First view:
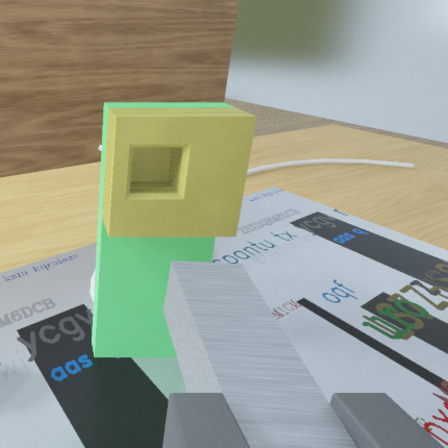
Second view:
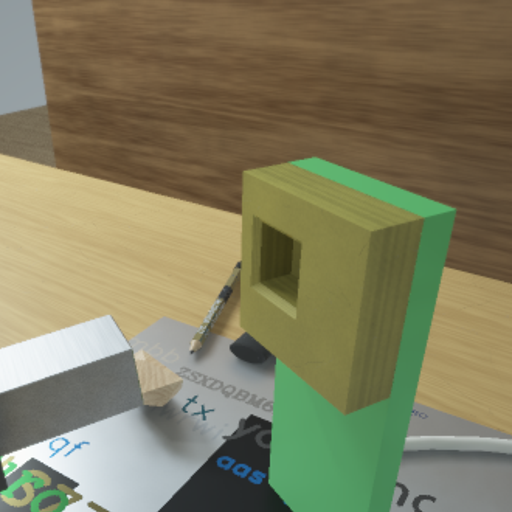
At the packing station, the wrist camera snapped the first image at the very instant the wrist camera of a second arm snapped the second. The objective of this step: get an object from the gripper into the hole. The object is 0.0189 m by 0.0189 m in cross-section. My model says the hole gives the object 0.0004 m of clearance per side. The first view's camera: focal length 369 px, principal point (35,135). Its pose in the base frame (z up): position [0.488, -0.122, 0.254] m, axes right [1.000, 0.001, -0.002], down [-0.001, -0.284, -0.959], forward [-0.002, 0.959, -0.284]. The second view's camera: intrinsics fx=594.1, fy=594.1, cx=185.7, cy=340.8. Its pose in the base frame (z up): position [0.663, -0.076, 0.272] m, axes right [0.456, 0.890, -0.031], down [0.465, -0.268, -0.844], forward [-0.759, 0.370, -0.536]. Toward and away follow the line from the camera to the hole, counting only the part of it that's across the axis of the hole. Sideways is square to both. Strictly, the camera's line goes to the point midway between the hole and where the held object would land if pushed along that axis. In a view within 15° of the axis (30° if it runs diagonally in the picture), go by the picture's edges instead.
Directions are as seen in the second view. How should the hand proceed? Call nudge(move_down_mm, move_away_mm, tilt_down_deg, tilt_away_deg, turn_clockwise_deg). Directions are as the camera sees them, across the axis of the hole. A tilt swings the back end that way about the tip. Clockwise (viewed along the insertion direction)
nudge(-13.7, -9.6, -2, -7, 0)
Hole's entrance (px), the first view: (157,172)
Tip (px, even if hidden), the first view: (200,287)
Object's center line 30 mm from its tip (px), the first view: (247,393)
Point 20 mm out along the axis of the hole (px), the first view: (175,194)
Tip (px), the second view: (127,358)
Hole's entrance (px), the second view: (273,266)
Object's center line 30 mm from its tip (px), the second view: (18,395)
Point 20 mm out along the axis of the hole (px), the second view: (212,282)
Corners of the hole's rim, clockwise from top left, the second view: (256,222), (296,246), (292,311), (254,283)
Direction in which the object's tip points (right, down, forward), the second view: [0.91, -0.31, 0.26]
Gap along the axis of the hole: 46.2 mm
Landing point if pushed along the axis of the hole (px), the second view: (269,316)
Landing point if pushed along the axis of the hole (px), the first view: (151,210)
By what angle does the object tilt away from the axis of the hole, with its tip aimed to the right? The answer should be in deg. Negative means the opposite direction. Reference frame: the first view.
7
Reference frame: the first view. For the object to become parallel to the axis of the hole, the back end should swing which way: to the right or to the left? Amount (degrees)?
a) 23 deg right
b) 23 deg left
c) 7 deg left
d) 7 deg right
d
